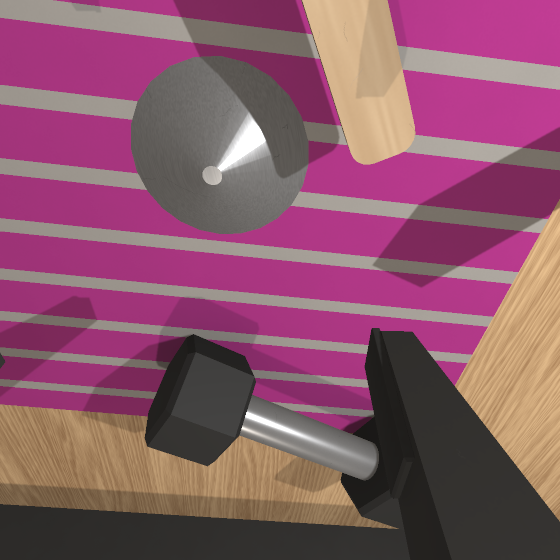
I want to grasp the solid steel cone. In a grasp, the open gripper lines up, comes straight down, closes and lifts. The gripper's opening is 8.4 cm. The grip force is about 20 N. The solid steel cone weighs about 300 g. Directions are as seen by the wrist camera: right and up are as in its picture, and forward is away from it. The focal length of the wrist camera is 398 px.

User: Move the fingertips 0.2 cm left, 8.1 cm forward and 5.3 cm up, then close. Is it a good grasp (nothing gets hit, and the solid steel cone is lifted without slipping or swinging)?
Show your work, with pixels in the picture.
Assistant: Open fingertips: (124, 188) and (320, 190)
Their height above the table: 1.2 cm
Way in: clear.
The fingers overlap it by 1.0 cm from their tips.
They meet a corner or a slope.
That's too steep for friction to hold.
Answer: No

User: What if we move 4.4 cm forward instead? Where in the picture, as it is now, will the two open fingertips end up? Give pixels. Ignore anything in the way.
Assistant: (89, 321) and (338, 324)

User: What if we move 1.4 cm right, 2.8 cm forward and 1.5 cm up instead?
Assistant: (109, 277) and (393, 280)

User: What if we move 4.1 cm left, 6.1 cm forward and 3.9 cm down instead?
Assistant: (1, 420) and (222, 424)

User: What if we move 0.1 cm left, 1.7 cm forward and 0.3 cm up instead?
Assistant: (35, 322) and (348, 326)
